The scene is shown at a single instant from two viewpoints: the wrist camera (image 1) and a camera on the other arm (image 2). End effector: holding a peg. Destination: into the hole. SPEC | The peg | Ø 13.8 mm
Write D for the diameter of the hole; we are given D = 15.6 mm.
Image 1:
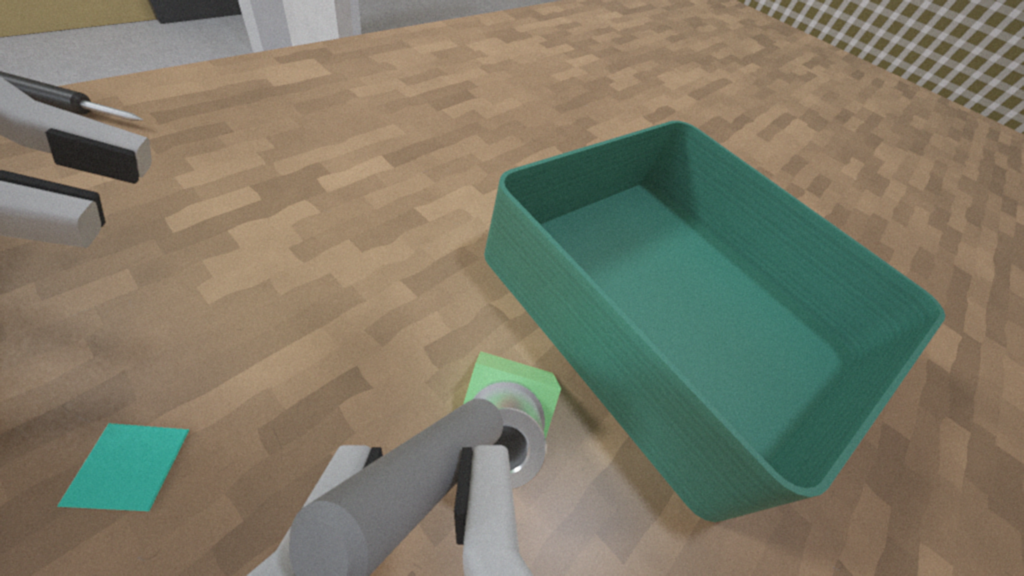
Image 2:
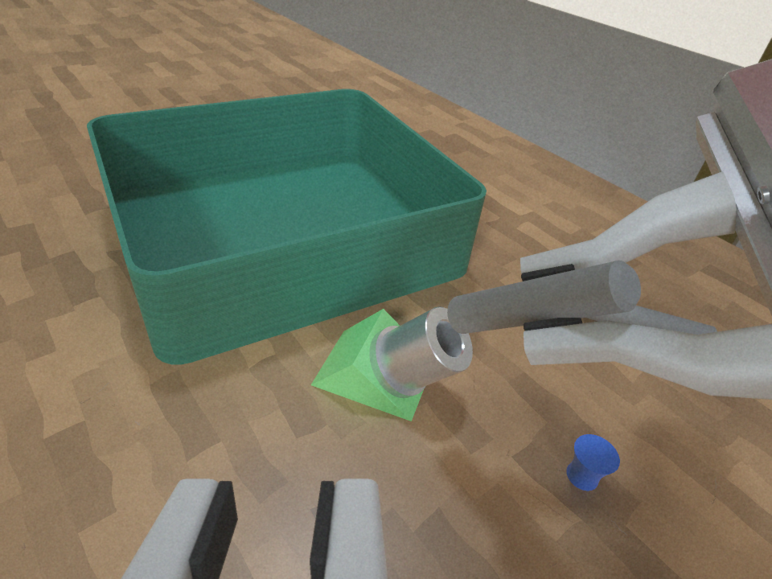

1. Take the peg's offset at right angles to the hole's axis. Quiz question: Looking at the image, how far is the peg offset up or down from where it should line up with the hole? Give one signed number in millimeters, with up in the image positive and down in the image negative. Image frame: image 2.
+7 mm

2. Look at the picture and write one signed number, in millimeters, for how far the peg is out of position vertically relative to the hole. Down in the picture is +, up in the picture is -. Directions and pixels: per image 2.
-7 mm

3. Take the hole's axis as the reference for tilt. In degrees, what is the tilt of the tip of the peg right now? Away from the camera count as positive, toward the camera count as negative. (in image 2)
+13°

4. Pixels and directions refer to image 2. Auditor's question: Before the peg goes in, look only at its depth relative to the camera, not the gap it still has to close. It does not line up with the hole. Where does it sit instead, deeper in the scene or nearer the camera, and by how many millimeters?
Nearer the camera, 16 mm

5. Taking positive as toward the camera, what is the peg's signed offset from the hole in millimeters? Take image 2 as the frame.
+16 mm

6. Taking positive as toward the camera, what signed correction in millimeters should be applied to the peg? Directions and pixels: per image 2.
-16 mm

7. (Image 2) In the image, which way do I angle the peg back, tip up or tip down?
Tip down
